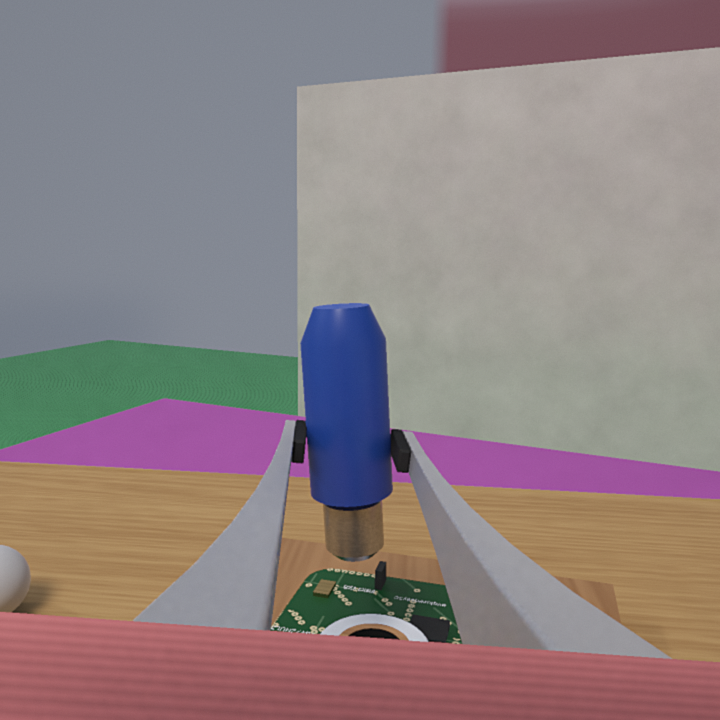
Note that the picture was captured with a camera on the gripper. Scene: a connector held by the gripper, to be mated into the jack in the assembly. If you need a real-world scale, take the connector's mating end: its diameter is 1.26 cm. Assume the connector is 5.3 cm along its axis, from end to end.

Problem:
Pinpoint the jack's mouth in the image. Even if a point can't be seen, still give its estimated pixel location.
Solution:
(372,645)
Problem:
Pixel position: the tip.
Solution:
(355,552)
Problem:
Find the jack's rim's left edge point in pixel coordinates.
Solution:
(343,644)
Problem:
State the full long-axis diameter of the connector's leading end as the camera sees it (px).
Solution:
41
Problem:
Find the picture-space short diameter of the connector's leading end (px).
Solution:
19
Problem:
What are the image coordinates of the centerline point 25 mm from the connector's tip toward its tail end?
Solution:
(348,440)
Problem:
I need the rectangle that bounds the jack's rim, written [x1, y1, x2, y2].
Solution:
[343, 628, 402, 663]
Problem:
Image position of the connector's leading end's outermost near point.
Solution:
(354,561)
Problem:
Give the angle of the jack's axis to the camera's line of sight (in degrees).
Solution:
56
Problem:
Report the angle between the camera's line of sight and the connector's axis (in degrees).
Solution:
64
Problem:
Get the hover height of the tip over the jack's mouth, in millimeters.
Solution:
22.3
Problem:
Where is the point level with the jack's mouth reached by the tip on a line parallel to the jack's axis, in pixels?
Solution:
(354,645)
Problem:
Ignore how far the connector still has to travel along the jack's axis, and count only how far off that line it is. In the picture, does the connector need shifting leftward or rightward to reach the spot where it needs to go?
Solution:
It needs shifting rightward.
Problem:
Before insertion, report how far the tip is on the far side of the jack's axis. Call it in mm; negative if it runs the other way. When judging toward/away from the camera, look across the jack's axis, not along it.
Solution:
-0.3
